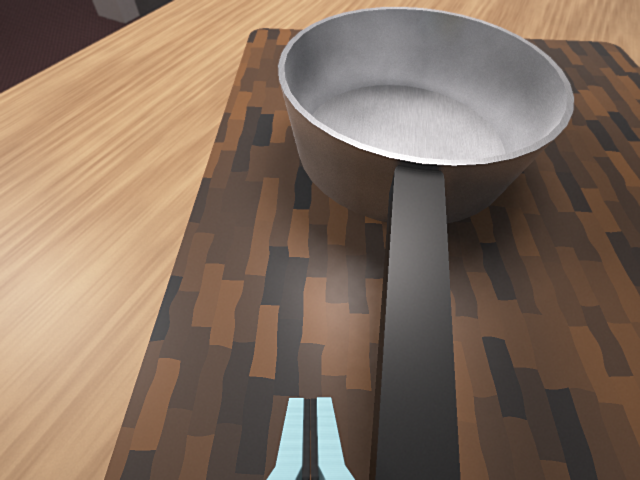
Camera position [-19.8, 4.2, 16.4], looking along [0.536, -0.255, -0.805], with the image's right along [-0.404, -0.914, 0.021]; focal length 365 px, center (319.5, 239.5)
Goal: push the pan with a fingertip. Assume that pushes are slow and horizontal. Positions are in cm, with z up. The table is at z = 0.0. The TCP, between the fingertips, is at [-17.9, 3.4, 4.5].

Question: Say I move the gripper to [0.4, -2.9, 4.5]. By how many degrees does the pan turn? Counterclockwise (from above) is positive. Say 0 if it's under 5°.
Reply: -17

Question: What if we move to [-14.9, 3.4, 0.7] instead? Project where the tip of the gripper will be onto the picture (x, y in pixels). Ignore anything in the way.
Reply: [283, 367]

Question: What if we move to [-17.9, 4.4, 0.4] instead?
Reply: [286, 452]

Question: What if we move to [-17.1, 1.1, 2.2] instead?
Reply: [358, 382]
